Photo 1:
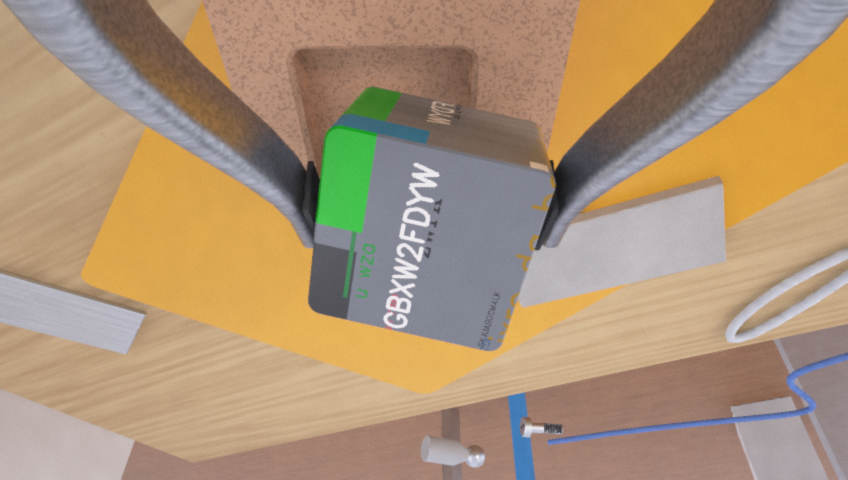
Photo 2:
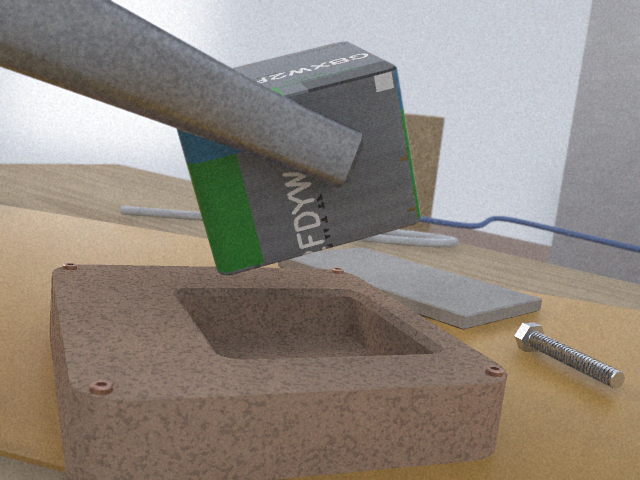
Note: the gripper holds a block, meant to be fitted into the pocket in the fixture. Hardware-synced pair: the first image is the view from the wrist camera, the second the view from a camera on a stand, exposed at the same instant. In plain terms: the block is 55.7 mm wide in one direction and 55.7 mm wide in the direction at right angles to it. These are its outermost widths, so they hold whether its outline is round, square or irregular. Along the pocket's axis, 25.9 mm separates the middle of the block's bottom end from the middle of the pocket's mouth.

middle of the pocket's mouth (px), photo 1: (387, 126)
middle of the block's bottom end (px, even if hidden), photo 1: (435, 187)
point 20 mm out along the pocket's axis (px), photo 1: (384, 164)
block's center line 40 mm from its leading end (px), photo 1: (421, 247)
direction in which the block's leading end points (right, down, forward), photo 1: [0.11, -0.47, 0.87]
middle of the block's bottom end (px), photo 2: (304, 215)
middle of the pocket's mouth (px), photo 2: (300, 317)
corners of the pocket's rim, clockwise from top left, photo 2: (177, 289), (352, 290), (442, 350), (225, 357)
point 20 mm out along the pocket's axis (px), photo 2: (307, 247)
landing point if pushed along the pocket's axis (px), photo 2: (295, 300)
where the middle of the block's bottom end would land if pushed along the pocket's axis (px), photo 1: (434, 136)
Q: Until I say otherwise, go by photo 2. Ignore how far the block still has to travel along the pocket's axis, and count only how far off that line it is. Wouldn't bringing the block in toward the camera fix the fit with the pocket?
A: Yes
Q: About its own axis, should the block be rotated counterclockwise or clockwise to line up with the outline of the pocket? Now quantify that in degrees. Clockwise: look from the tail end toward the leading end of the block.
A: counterclockwise, 10 degrees
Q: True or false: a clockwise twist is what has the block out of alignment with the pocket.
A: True
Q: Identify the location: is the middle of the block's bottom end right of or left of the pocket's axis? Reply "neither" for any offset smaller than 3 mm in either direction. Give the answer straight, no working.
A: neither
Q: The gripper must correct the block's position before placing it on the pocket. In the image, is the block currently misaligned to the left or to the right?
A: To the left
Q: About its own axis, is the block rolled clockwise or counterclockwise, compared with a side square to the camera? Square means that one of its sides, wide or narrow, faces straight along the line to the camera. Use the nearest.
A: counterclockwise
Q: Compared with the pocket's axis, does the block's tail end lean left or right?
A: left
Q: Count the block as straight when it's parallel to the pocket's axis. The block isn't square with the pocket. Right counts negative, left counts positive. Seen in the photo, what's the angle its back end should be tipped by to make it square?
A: -17°
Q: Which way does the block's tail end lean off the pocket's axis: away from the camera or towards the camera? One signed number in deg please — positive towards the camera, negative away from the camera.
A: 14
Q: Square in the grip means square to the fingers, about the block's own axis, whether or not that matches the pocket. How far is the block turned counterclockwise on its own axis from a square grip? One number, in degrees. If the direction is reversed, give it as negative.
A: -11
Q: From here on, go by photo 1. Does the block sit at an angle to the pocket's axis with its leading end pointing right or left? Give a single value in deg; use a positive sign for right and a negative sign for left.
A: 7
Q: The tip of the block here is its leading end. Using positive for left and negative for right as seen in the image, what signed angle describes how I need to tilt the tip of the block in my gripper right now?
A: 7°
